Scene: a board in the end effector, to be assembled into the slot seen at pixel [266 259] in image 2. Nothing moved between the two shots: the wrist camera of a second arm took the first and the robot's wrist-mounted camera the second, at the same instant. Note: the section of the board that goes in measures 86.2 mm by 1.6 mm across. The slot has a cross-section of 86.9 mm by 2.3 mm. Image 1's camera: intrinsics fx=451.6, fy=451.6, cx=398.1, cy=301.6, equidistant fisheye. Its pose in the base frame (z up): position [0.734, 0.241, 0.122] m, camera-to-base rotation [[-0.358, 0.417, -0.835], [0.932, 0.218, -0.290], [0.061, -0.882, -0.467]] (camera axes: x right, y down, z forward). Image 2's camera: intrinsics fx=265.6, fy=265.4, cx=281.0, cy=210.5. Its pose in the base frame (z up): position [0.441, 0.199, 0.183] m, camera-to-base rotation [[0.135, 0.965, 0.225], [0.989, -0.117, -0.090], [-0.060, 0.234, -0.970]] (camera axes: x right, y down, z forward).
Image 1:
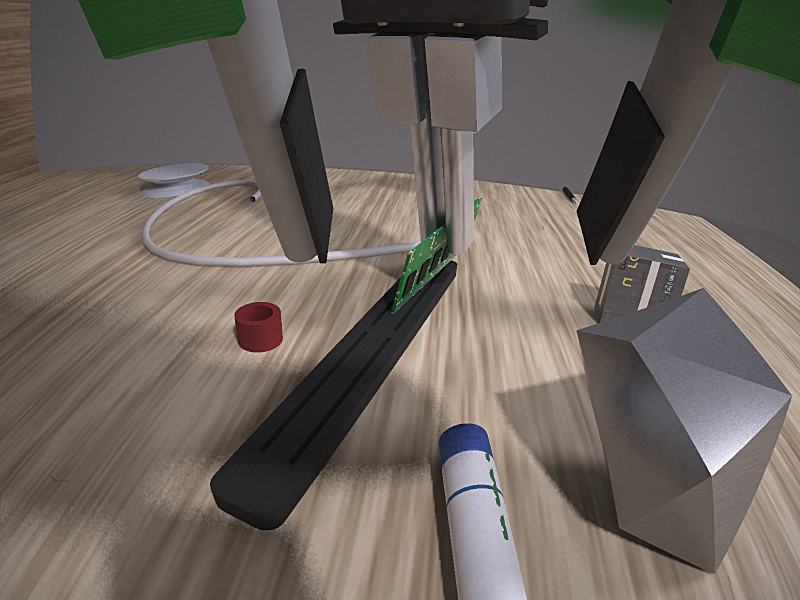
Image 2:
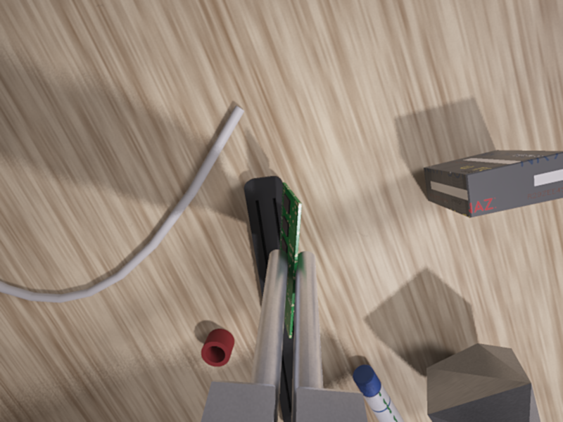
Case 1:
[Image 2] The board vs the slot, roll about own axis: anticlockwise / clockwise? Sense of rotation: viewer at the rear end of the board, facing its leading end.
clockwise

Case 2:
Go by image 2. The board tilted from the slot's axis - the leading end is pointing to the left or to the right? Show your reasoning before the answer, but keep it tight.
Leading end at (280, 243)
30 mm back along its center line: (290, 268)
If it were straight, that would be at (277, 262)
The difference has a component of 14.6 px to the right
At about 1.75 px/mm, that's 14.6 / 1.75 = 8.3 mm
Its rear end leans asin(8.3 / 30) = 16° that way, so its leading end points to the left
Answer: left

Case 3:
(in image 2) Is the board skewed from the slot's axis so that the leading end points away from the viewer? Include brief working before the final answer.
Leading end at (280, 243)
30 mm back along its center line: (290, 268)
If it were straight, that would be at (277, 262)
The difference has a component of 4.0 px away from the viewer
At about 1.62 px/mm, that's 4.0 / 1.62 = 2.5 mm
Its rear end leans asin(2.5 / 30) = 5° that way, so its leading end points toward the viewer
Answer: no

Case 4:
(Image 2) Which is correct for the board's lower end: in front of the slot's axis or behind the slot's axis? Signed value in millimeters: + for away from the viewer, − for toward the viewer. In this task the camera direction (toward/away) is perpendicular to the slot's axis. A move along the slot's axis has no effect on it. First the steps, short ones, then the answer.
Image 2: leading end at (280, 243), slot at (266, 259)
Image 1: leading end at (432, 276), slot at (403, 289)
Let g be the gap along the axis, d the offset away from image 2's camera, and s the offset to the right in image 2
s ≈ 7.3 mm
In image 2 it looks -12.7 mm out along the axis: 0.42 g + 0.91 d - 0.04 s = -12.7
In image 1 it looks 9.0 mm out along the axis: 0.9 g - 0.34 d - 0.28 s = 9.0
Solving: g = 6.1 mm, d = -16.4 mm
Answer: -16.4

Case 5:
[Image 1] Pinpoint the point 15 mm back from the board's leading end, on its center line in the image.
(438, 256)

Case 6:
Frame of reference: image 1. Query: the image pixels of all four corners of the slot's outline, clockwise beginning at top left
(424, 264), (427, 264), (375, 324), (371, 323)

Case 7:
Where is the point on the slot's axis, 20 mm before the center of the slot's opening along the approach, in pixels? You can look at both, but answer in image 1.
(405, 257)

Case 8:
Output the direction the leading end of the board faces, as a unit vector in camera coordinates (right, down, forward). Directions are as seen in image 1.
[-0.21, 0.72, 0.66]

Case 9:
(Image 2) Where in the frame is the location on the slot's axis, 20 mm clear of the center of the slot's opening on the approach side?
(262, 272)

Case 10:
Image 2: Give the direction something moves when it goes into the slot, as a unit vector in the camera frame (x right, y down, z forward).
[0.06, -0.23, 0.97]

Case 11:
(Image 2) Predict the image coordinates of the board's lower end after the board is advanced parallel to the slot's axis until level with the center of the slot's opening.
(281, 240)

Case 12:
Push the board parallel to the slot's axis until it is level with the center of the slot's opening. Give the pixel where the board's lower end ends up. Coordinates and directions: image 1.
(431, 285)

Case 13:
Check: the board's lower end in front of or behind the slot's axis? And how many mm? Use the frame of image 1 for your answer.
8.7 mm behind

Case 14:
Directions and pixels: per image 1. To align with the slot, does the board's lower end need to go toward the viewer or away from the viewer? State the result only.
toward

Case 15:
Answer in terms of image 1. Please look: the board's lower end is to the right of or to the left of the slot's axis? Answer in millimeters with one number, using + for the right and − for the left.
15.7

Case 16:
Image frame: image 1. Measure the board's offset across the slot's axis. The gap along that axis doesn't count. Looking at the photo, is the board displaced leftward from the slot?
No

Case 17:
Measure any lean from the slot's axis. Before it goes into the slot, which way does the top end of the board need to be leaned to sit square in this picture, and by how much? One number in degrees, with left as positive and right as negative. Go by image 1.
10°

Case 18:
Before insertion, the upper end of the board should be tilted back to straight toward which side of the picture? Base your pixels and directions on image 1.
Left
